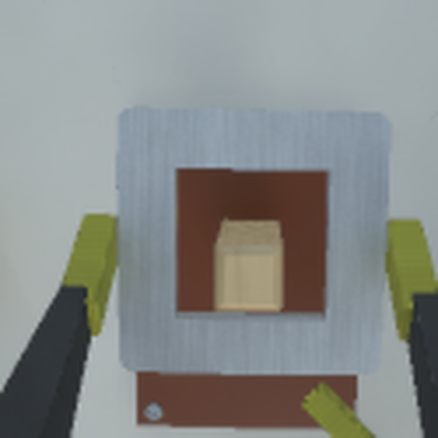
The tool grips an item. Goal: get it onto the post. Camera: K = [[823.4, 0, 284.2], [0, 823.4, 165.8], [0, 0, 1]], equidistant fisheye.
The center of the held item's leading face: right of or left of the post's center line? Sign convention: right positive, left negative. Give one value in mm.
1.3
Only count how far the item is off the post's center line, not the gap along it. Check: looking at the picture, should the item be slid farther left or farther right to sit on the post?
Farther left
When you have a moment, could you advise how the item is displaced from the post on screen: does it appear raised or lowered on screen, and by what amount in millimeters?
Raised, 16.4 mm
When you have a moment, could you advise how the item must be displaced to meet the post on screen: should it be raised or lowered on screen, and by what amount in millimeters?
Lowered, 16.4 mm
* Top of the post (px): (248, 279)
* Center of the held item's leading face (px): (251, 240)
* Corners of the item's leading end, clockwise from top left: (121, 107), (386, 112), (376, 365), (124, 361)
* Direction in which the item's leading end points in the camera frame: [-0.03, -0.09, 1.00]
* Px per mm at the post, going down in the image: 4.1
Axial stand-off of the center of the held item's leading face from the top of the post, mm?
Can't tell exactly from nearly end-on: roughly 33 to 53 mm. A side view would settle it.
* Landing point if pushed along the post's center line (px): (253, 211)
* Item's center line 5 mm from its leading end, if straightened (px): (251, 245)
